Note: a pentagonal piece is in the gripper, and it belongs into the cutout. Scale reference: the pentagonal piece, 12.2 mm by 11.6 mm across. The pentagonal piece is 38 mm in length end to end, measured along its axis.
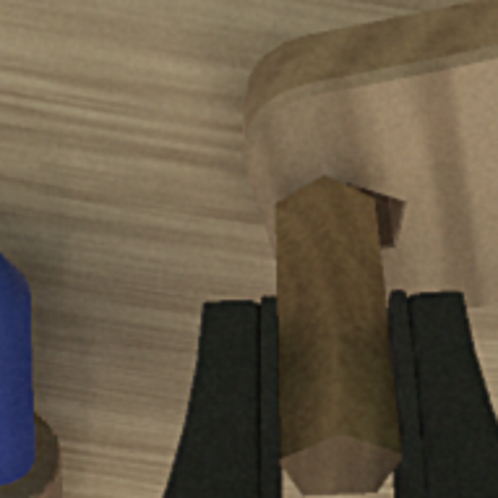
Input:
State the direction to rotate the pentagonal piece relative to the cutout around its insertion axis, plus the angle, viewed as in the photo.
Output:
counterclockwise, 10.5°

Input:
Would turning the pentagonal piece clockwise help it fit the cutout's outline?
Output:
No.

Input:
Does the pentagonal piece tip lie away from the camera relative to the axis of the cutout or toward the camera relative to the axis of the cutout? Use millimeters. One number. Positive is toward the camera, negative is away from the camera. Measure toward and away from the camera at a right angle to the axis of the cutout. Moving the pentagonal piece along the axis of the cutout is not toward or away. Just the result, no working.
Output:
3.6

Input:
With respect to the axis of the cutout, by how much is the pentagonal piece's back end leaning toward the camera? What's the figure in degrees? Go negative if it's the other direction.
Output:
0.0
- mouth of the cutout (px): (358, 222)
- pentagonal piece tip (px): (325, 212)
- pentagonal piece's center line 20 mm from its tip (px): (332, 334)
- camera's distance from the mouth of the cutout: 13.3 cm
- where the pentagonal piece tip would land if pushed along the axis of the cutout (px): (324, 205)
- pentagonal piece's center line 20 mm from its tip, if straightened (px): (332, 334)
